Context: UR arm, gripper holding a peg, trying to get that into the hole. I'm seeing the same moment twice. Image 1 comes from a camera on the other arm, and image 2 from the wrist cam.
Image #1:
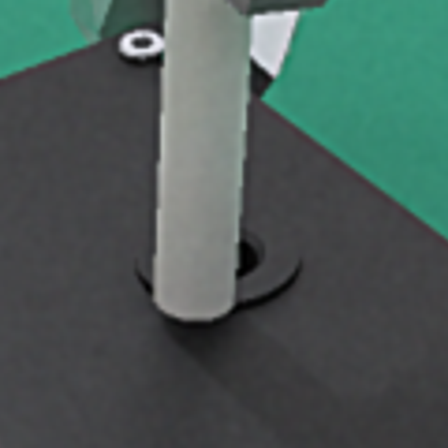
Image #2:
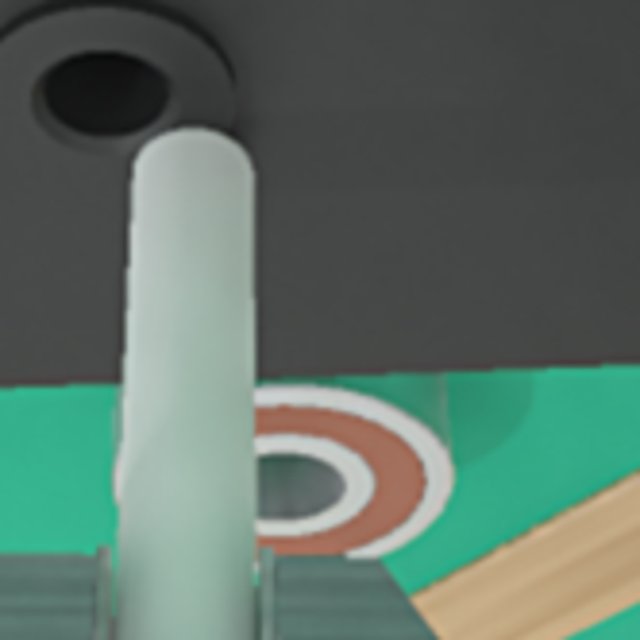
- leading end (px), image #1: (194, 297)
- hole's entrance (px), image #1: (217, 252)
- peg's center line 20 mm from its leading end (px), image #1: (203, 121)
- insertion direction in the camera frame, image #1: [-0.01, 0.74, 0.67]
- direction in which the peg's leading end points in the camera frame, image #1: [-0.09, 0.78, 0.62]
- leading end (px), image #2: (193, 174)
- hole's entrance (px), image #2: (105, 104)
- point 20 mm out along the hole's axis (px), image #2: (95, 351)
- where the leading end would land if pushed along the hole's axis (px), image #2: (193, 168)
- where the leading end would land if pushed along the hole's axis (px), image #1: (194, 301)
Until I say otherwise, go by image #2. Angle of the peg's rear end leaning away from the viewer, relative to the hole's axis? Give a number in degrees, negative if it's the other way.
-6
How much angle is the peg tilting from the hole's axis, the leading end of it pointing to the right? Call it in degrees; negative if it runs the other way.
1
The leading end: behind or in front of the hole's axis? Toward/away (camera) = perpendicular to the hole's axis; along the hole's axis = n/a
behind
